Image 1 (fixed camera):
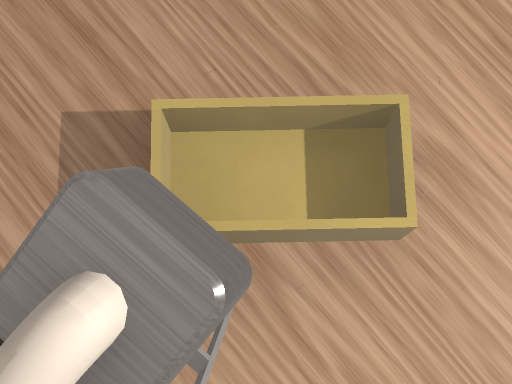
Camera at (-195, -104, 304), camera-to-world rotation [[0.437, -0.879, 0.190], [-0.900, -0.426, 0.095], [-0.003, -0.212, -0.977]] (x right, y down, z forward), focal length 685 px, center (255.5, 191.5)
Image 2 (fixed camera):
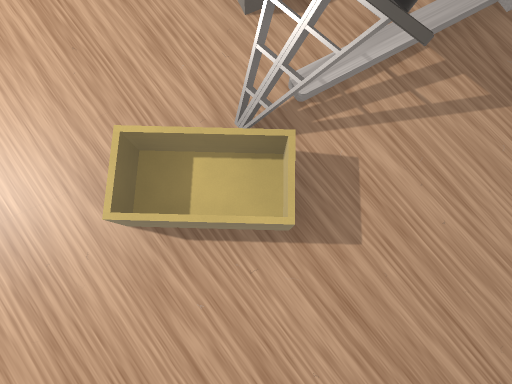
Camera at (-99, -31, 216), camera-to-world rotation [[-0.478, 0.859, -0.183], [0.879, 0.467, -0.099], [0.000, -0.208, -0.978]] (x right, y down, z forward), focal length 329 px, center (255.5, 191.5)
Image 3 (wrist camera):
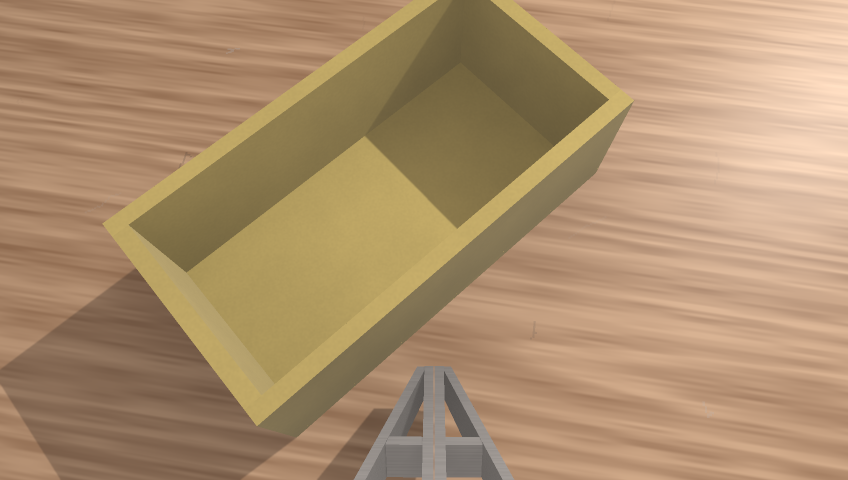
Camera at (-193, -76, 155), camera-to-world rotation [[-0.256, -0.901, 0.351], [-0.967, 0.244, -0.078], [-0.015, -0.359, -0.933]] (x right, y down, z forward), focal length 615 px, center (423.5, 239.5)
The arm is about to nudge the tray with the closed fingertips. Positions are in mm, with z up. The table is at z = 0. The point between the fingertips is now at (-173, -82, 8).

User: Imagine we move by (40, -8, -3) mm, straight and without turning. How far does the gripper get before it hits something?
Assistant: About 12 mm

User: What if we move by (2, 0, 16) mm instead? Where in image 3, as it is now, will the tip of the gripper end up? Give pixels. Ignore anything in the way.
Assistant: (431, 357)

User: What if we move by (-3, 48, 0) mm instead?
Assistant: (234, 447)
